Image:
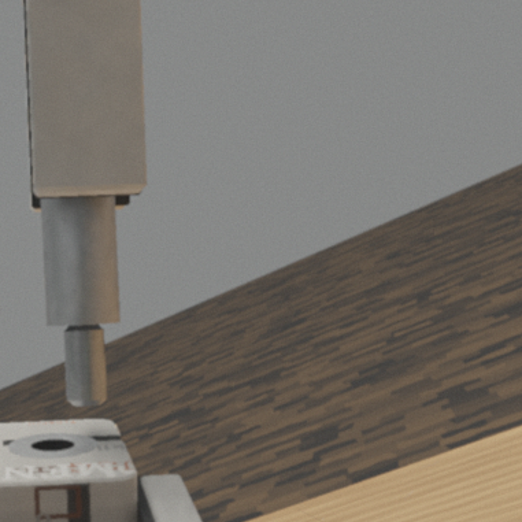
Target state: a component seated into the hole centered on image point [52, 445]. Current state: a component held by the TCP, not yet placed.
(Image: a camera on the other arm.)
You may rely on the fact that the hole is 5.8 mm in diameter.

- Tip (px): [87, 404]
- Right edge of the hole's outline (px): [74, 444]
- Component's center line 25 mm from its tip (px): [78, 220]
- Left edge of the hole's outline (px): [30, 446]
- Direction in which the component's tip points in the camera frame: [0.05, 1.00, 0.05]
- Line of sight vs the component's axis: 84°
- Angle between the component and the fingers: 1°
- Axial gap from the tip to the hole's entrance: 3.9 mm
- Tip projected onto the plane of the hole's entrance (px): [88, 432]
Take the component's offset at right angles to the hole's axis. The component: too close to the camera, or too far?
Too far
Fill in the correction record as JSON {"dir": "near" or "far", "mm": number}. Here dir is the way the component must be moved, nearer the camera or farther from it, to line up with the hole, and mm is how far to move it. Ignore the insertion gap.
{"dir": "near", "mm": 6.0}
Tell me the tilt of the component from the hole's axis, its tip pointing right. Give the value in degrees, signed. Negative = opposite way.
1
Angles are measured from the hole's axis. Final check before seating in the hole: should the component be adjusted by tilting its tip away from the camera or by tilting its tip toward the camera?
It should be adjusted by tilting its tip 7° away from the camera.
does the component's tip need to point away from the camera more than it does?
yes
